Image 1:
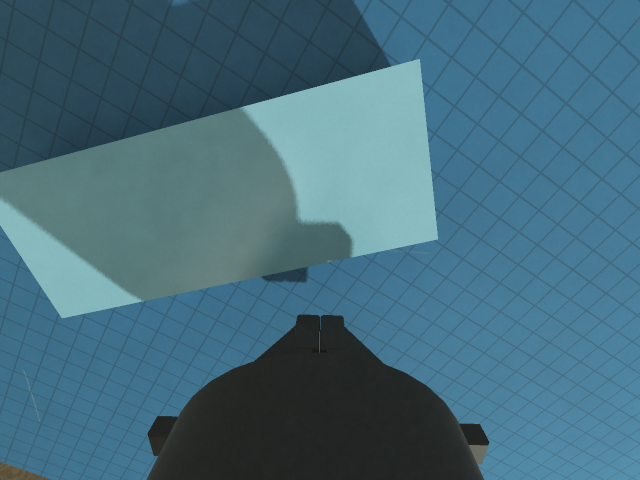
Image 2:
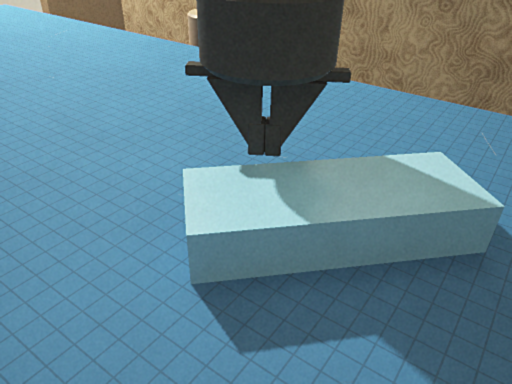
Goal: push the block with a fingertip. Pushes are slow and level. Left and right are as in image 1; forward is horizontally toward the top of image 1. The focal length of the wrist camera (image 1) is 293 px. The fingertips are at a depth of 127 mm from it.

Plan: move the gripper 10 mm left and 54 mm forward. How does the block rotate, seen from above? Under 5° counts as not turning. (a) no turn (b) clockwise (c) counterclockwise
c

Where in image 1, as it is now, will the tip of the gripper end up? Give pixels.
[292, 206]

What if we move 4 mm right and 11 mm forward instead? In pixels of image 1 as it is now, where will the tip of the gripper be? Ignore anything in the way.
[330, 304]

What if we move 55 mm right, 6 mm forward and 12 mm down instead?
[438, 300]
